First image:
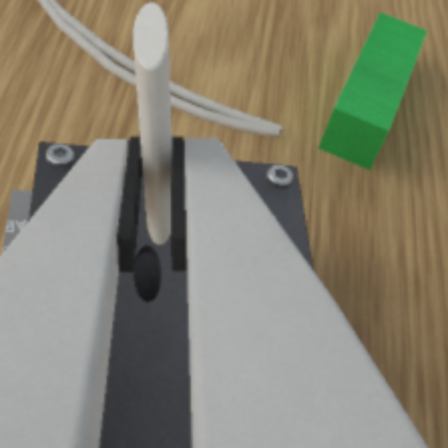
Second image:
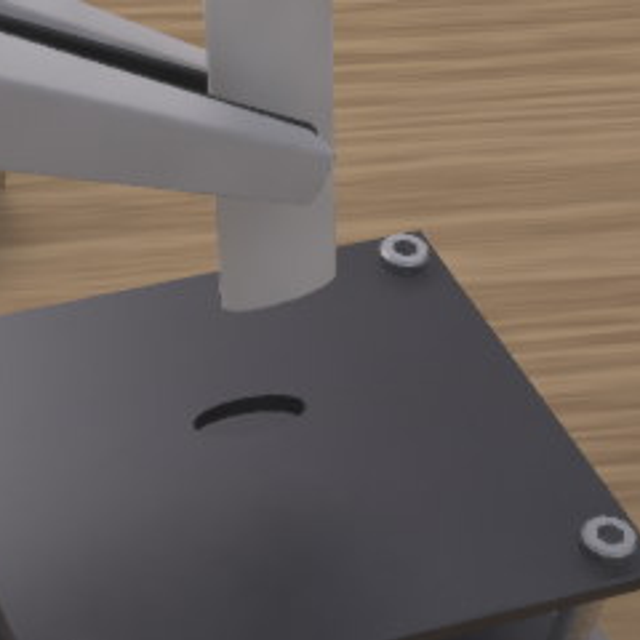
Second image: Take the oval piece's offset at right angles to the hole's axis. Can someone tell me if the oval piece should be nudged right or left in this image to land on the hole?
It should be nudged left.
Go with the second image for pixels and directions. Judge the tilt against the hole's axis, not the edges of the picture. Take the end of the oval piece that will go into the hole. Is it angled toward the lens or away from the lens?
Toward the lens
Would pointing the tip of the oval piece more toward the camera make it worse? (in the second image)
Yes
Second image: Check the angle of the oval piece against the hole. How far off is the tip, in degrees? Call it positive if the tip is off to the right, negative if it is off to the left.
+11°
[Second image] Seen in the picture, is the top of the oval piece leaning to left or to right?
left
